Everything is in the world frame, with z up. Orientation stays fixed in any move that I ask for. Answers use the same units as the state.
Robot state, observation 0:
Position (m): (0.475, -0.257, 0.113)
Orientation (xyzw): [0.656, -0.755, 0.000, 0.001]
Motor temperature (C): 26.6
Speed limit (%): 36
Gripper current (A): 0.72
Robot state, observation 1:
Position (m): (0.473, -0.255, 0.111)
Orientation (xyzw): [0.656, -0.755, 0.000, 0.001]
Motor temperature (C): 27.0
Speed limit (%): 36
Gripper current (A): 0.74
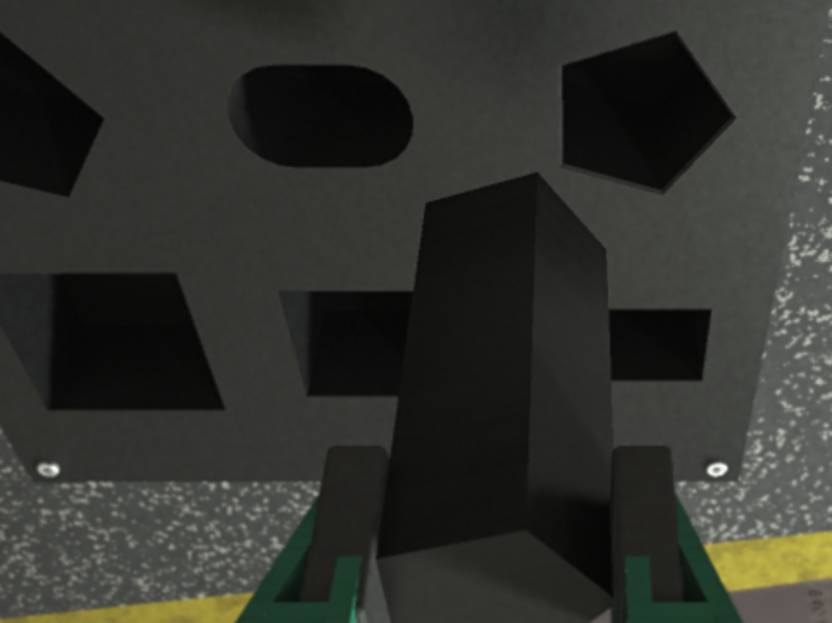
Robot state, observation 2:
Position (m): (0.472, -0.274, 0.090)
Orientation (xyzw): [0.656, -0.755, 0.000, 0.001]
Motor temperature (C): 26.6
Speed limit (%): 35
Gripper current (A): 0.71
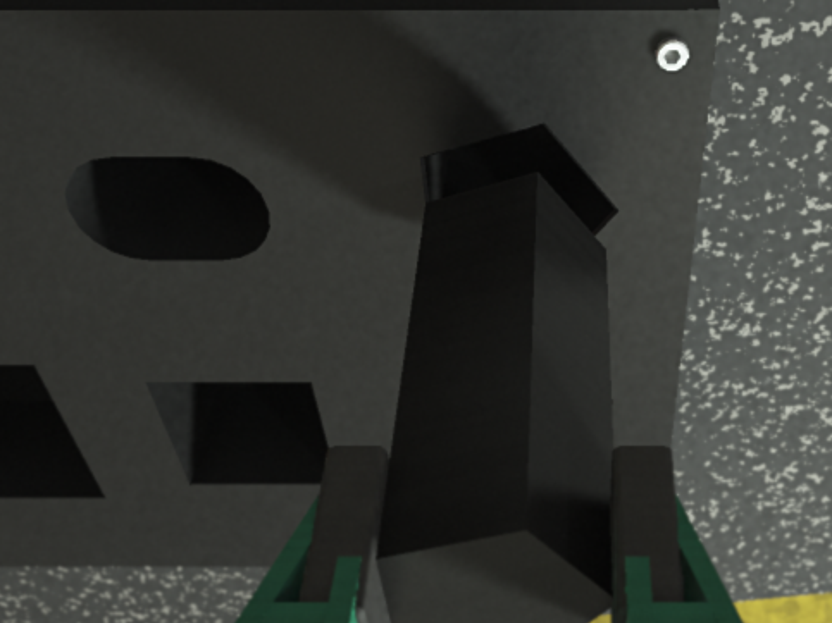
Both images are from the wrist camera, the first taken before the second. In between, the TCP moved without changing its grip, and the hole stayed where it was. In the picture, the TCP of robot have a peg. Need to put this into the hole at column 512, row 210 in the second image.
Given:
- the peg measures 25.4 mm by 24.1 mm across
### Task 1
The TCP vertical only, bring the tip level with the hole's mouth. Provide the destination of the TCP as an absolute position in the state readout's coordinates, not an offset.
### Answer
(0.472, -0.274, 0.081)
